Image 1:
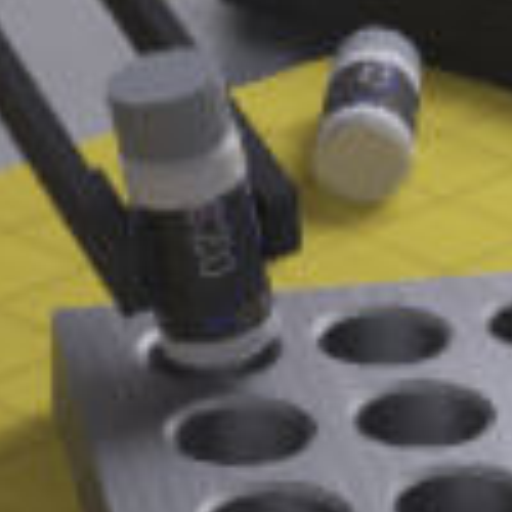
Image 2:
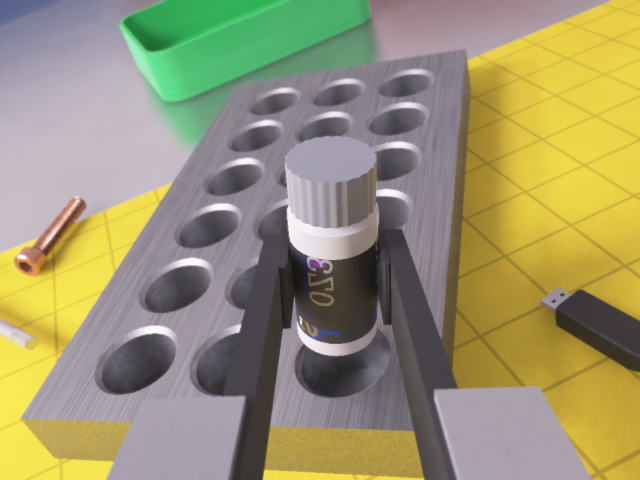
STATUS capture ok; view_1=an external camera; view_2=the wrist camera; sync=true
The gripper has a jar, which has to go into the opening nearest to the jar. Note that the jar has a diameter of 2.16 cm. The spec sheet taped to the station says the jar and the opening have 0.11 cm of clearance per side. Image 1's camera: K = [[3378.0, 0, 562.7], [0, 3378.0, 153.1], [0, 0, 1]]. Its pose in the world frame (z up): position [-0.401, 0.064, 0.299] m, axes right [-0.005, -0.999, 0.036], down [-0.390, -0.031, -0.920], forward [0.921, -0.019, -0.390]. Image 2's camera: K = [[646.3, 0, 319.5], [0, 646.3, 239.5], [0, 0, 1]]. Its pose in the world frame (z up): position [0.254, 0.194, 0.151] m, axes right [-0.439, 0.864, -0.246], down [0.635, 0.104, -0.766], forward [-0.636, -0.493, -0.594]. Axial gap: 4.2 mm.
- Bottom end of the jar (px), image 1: (222, 341)
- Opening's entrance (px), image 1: (209, 349)
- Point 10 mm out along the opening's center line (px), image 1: (209, 300)
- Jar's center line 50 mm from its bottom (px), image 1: (167, 101)
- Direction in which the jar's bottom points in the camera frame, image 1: [0.15, 0.87, 0.47]
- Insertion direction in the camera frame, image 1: [-0.04, 0.92, 0.39]
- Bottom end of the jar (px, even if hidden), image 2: (337, 331)
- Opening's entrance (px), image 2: (342, 357)
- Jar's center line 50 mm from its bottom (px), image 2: (331, 177)
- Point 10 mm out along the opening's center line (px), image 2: (333, 332)
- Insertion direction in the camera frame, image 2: [0.25, 0.77, 0.59]
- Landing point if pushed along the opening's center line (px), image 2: (340, 341)
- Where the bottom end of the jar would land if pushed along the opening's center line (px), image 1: (222, 362)

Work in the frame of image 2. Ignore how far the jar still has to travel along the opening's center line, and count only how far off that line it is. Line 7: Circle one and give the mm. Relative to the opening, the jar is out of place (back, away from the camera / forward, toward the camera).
Back, away from the camera, 6 mm

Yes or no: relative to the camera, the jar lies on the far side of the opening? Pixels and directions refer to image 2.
Yes

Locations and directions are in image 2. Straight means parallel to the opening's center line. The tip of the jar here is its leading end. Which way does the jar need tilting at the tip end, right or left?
Right

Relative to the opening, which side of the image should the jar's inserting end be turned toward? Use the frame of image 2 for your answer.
Right
